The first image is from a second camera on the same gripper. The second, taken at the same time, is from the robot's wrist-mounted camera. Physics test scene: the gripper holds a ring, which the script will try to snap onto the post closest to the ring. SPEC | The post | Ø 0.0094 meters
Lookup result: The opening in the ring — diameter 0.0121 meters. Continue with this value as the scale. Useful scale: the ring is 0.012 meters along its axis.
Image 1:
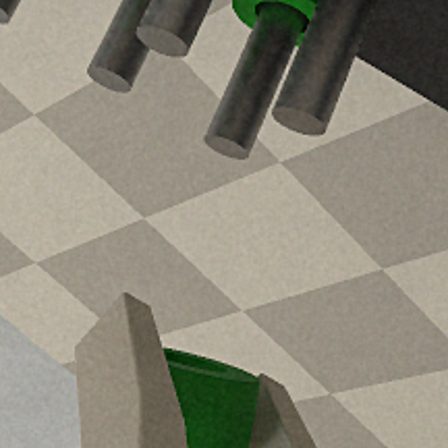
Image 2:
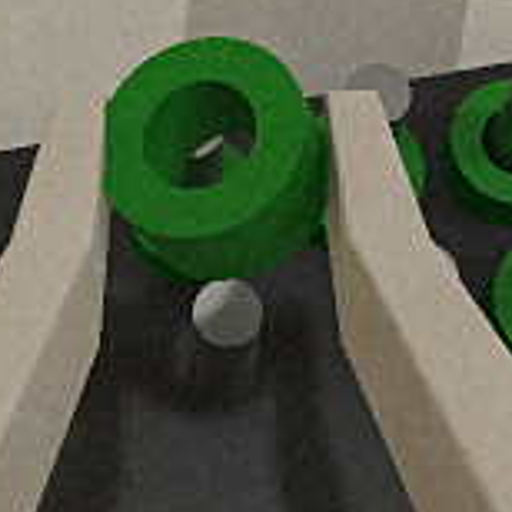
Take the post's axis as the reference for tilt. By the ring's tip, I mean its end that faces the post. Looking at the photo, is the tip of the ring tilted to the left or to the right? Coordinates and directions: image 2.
To the right.
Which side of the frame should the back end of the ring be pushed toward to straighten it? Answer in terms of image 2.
Right
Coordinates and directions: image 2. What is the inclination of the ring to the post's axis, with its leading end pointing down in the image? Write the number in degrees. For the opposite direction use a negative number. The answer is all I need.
5
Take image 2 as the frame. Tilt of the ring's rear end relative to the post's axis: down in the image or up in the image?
up
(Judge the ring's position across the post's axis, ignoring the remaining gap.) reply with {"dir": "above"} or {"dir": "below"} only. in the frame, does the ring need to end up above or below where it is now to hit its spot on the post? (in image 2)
{"dir": "below"}
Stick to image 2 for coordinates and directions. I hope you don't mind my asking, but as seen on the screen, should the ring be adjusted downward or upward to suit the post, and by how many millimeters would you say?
Downward, 2.8 mm
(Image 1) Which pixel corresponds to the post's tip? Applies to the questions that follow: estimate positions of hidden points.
[298, 121]
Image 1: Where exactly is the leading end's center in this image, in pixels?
[189, 361]
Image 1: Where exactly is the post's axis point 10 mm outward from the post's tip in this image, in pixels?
[277, 172]
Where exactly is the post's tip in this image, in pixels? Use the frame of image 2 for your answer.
[227, 312]
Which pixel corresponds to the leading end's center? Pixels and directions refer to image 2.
[232, 183]
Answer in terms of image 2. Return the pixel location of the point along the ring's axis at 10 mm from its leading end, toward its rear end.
[205, 143]
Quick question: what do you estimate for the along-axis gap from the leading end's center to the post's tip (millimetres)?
44.1
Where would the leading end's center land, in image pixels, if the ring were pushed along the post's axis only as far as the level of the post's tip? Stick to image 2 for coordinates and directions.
[228, 292]
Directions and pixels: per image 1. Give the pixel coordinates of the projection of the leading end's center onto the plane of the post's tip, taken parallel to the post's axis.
[287, 123]
